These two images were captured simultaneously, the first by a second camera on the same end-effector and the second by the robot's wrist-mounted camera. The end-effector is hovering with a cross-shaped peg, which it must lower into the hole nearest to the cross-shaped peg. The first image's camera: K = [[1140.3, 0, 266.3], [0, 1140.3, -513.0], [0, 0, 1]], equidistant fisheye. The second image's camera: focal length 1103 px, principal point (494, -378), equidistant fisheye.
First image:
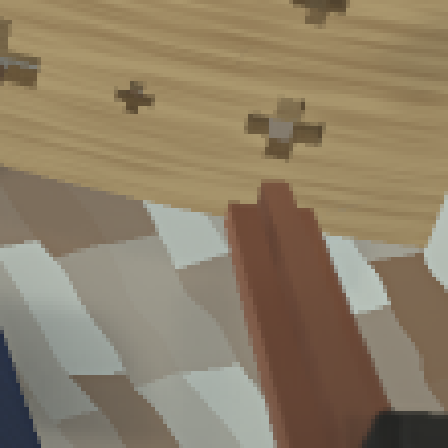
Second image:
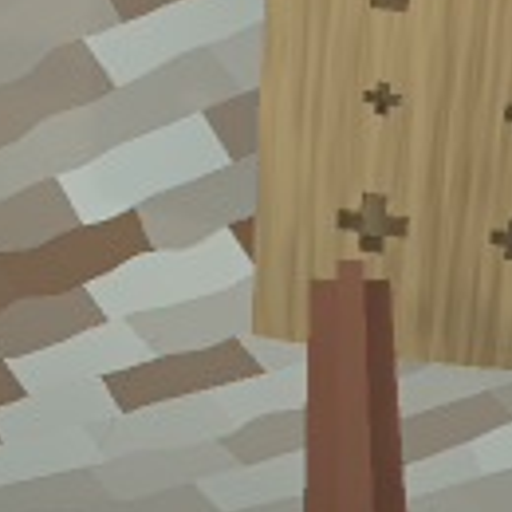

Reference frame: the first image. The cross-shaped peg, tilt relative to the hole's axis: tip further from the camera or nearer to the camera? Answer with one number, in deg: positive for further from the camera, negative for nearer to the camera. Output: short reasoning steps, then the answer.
If it were straight, the cross-shaped peg would be seen about 37° from end-on
It's seen about 30° from end-on
Its rear end leans 37 - 30 = 7° nearer to the camera, so its tip points further from the camera
Answer: 7
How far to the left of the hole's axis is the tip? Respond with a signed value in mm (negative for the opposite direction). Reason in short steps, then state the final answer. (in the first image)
Tip at (268, 216), hole at (284, 128)
Gap along the axis ≈ 21.5 mm
Pushed straight in, it lands at (271, 126)
Its miss has a component of 13.6 px to the left
Scale that way ≈ 7.27 px/mm
Offset = 13.6 / 7.27 = 1.9 mm
Answer: 1.9
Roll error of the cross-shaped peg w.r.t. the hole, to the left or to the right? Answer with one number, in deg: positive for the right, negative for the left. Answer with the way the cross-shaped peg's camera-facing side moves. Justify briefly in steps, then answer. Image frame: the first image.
Across its tip, its midline runs from (226, 213) to (309, 219)
Matched to the hole, that would run from (226, 211) to (309, 220)
So it's rolled about 3° to the left
Answer: -3
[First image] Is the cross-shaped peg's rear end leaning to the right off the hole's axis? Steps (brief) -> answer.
Tip at (268, 216)
30 mm back along its center line: (310, 352)
If it were straight, that would be at (262, 382)
The difference has a component of 46.5 px to the right
At about 10.19 px/mm, that's 46.5 / 10.19 = 4.6 mm
Its rear end leans asin(4.6 / 30) = 9° that way, so its tip points to the left
Answer: Yes
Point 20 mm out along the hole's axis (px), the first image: (283, 212)
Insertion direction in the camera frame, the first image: [0.02, -0.01, 1.00]
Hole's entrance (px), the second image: (372, 223)
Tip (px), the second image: (350, 288)
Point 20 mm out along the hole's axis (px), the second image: (351, 294)
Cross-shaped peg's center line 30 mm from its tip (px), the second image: (353, 456)
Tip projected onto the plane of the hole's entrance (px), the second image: (373, 212)
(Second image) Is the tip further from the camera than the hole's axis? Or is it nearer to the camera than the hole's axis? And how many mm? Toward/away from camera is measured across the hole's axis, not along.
Nearer, 1.9 mm
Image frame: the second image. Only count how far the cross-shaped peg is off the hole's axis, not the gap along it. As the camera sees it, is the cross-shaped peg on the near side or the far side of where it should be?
the near side
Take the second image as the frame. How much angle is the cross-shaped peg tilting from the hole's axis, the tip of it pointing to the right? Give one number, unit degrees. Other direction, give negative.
-11
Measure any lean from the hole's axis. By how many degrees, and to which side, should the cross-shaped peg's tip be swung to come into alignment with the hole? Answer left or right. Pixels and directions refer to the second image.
11 degrees, right
